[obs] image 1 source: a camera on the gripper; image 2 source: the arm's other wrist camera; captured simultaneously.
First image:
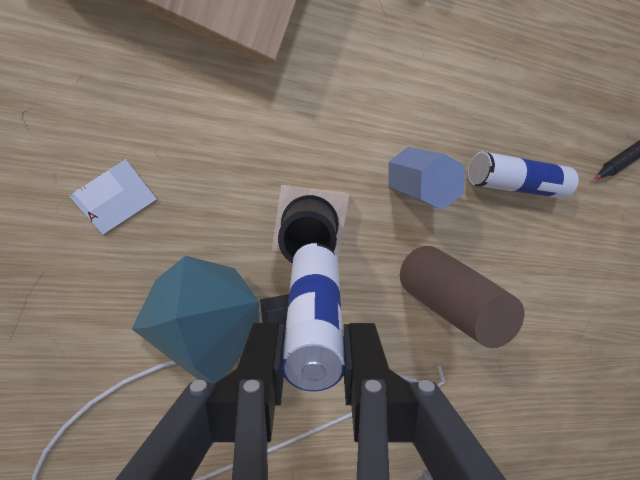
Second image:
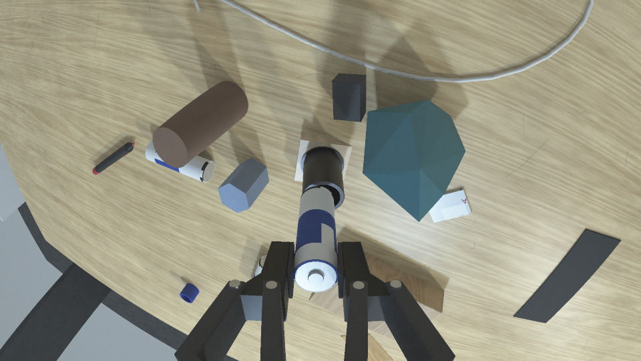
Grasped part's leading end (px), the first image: (315, 263)
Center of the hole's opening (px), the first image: (307, 239)
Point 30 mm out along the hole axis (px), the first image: (304, 256)
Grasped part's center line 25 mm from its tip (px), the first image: (314, 292)
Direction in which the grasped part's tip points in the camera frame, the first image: [0.00, -0.45, 0.89]
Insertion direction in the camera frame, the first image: [0.01, -0.24, 0.97]
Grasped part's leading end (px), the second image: (317, 200)
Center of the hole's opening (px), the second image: (323, 197)
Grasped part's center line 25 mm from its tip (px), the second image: (316, 222)
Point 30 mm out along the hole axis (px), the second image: (324, 231)
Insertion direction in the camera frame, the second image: [-0.01, -0.64, 0.77]
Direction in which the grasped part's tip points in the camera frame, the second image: [0.00, -0.45, 0.89]
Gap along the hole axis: 11.6 mm
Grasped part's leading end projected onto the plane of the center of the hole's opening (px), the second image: (317, 188)
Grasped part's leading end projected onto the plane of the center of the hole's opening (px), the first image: (315, 256)

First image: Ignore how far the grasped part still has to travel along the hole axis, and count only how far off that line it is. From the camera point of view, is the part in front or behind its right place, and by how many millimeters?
Behind, 7.8 mm

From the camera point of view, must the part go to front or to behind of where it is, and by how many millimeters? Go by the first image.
To front, 7.8 mm

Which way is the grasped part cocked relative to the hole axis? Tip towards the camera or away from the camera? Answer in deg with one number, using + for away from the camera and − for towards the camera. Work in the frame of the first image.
-13

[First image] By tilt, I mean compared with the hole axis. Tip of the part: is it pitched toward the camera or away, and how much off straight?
Toward, 13°

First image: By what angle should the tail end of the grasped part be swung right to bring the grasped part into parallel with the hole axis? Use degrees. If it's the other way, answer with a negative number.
-2

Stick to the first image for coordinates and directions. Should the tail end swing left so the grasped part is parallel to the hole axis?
Yes

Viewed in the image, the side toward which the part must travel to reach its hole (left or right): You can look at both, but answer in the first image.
Left

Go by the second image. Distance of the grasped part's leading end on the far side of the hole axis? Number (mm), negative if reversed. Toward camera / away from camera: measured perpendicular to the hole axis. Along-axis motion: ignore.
-8.3

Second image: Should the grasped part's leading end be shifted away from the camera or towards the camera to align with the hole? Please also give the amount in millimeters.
8.3 mm away
